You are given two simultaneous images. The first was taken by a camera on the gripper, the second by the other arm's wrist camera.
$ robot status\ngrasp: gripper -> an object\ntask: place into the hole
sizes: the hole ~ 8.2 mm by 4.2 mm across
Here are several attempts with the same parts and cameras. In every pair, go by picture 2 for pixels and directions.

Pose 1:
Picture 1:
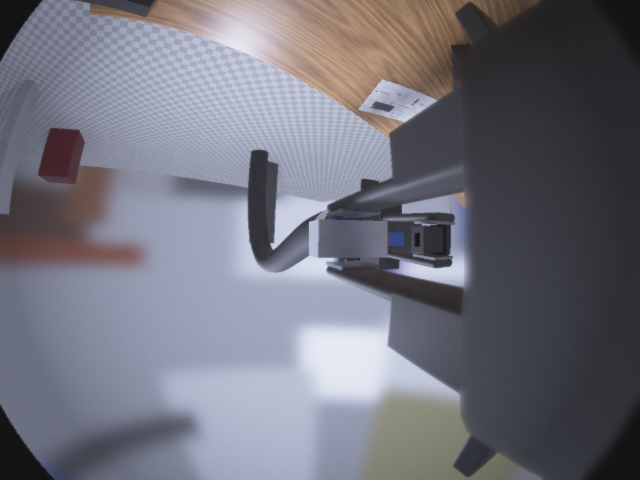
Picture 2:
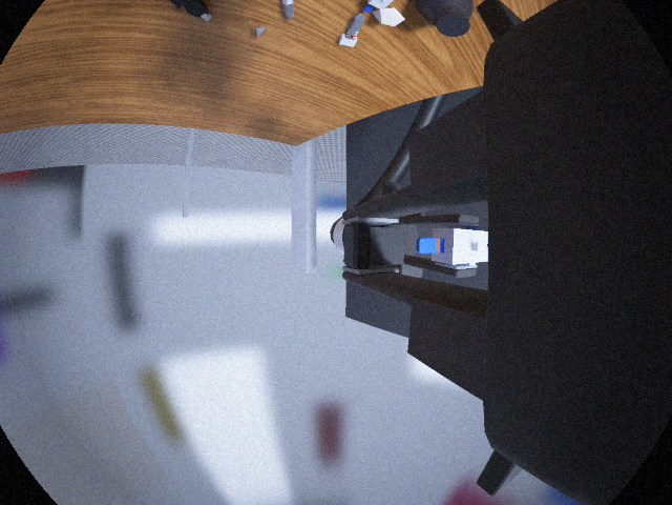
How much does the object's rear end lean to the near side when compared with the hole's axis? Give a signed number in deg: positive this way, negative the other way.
0
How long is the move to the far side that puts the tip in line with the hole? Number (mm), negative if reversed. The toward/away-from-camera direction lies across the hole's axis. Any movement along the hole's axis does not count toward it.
0.0
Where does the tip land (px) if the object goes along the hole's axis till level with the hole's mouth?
(398, 245)
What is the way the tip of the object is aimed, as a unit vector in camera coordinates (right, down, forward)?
[-0.96, 0.00, -0.27]
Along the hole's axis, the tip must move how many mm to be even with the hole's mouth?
11.2 mm

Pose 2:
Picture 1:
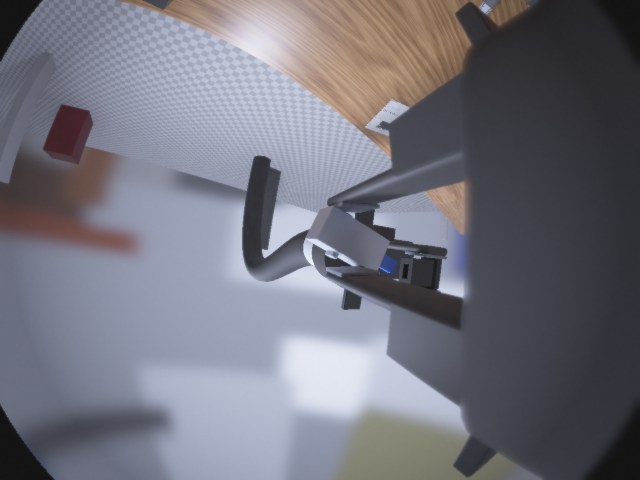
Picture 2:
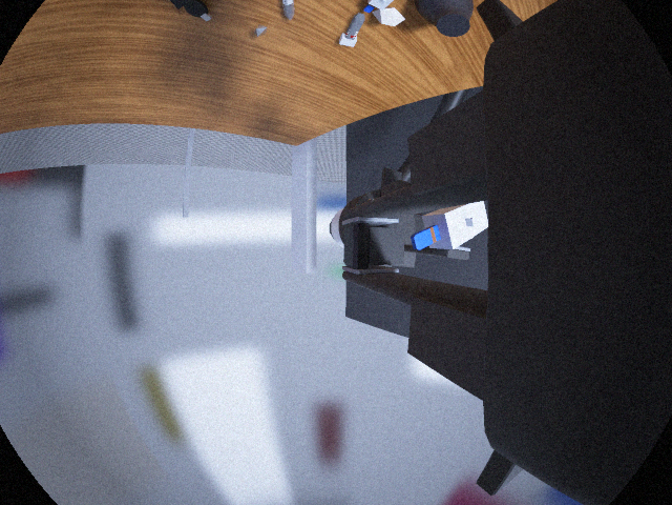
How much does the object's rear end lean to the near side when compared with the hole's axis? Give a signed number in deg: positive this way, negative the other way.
-3
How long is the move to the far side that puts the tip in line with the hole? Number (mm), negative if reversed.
3.3
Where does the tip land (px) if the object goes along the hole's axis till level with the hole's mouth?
(402, 243)
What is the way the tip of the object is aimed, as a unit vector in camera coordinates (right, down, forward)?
[-0.89, 0.35, -0.29]
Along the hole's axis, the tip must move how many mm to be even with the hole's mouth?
6.3 mm

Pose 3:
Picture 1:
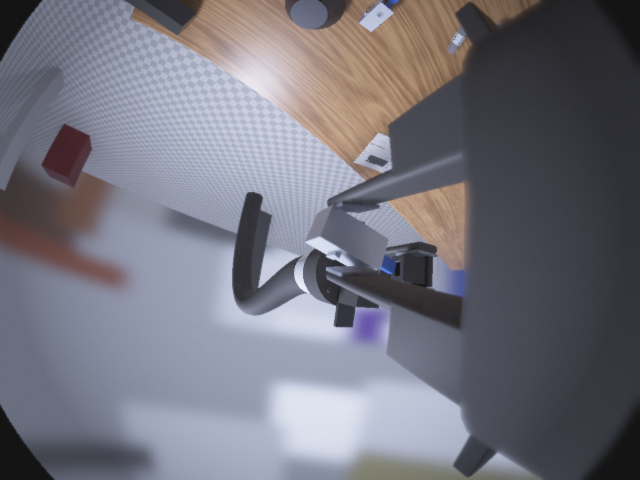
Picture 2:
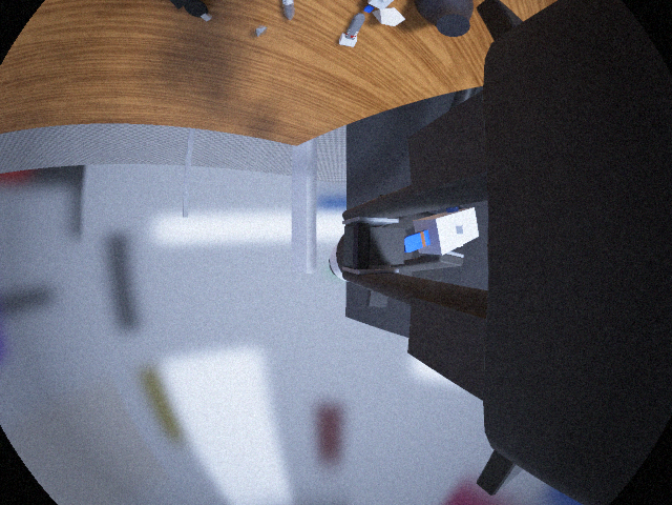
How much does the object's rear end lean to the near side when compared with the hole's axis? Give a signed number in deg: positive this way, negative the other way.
-5
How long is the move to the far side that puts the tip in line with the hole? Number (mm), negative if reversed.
0.0
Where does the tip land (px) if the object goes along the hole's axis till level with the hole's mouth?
(398, 245)
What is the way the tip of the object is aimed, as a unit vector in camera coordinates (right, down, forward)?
[-0.90, 0.27, -0.35]
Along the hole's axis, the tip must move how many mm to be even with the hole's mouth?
2.8 mm

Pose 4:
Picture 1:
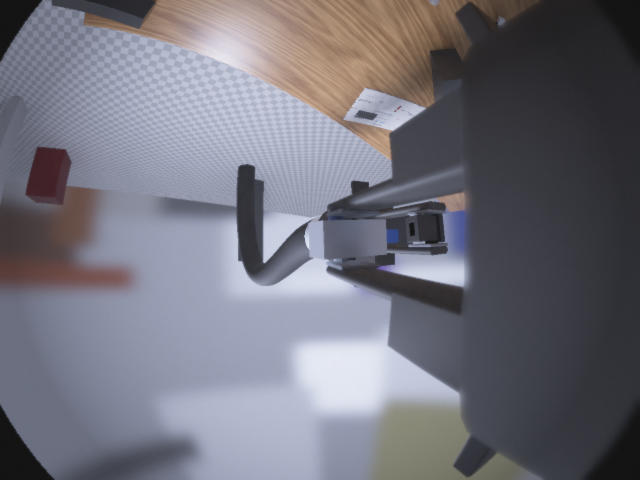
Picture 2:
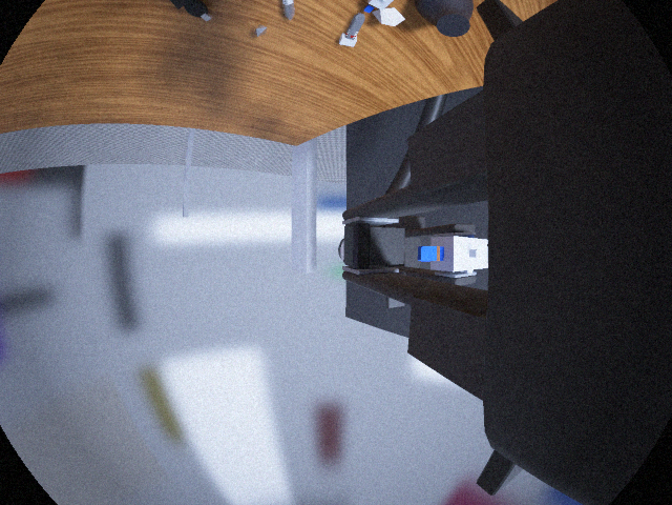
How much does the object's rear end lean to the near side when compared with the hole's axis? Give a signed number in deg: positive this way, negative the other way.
-5
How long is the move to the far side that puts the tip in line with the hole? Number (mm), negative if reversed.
0.4
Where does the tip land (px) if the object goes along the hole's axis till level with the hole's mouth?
(398, 254)
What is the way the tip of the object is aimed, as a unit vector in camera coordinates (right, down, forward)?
[-0.93, -0.02, -0.35]
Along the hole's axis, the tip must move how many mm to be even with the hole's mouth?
11.8 mm

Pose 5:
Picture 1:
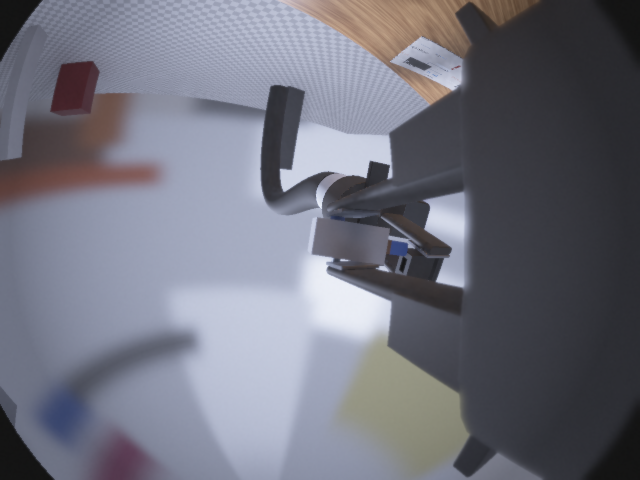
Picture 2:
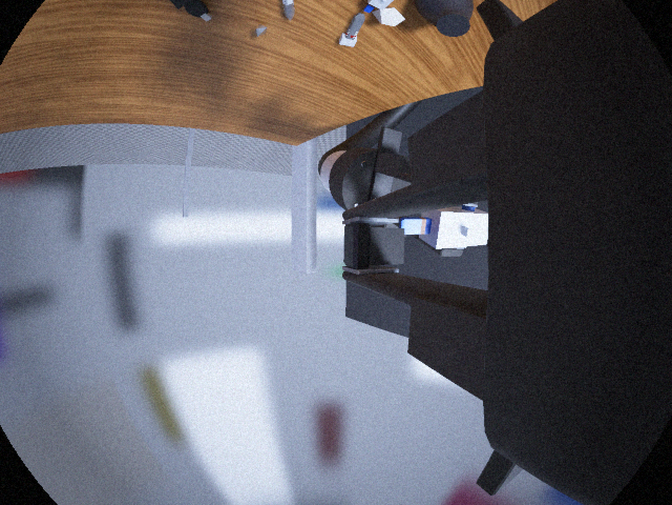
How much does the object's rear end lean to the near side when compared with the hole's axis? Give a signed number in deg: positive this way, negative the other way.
6
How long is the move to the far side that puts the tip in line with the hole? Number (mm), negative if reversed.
0.5
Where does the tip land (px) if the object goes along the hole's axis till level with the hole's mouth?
(399, 225)
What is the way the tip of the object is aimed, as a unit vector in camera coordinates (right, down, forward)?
[-0.99, 0.04, -0.16]
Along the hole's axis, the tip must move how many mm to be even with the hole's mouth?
0.5 mm

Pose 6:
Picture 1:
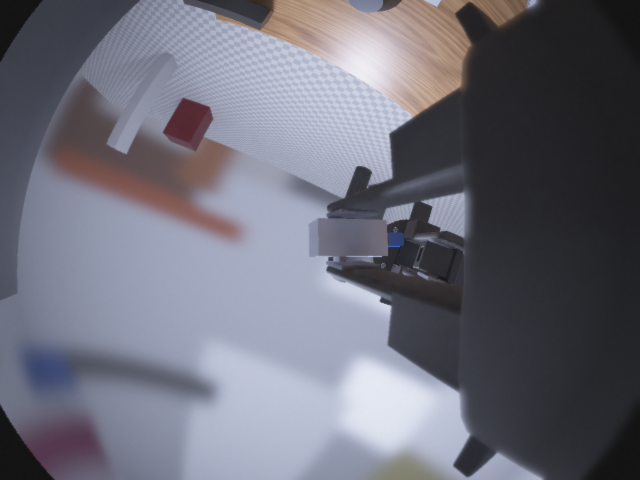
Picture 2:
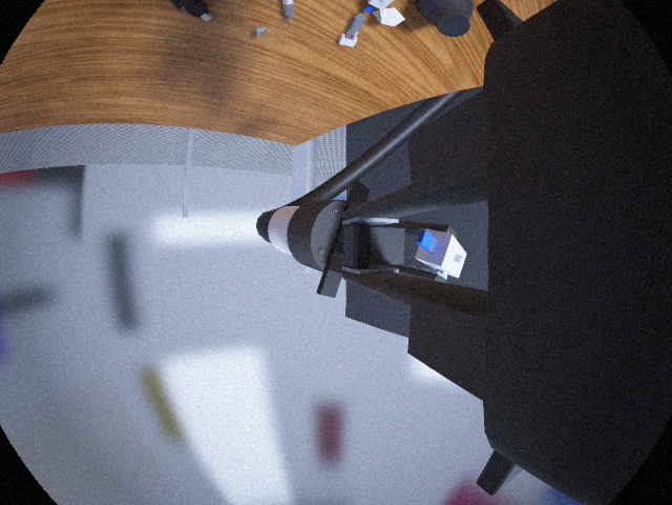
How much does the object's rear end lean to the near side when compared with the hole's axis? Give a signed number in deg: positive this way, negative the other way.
-27
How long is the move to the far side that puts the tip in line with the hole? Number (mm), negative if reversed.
1.5
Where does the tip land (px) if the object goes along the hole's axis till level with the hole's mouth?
(400, 235)
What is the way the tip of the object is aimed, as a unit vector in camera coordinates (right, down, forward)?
[-0.70, -0.30, -0.65]
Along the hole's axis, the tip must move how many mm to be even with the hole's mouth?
12.0 mm
